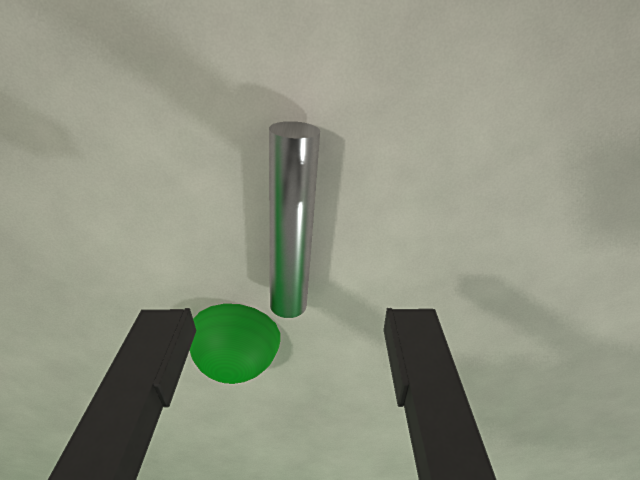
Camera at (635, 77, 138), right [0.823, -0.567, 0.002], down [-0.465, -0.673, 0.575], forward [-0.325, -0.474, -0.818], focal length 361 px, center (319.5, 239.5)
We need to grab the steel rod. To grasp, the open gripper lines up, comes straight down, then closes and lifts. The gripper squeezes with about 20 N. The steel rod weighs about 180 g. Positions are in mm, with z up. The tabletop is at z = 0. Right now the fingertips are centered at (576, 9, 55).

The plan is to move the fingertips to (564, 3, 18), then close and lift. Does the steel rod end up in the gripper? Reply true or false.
false

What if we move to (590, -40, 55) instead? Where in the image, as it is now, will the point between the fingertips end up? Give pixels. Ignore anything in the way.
(395, 376)

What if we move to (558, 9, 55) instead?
(246, 339)
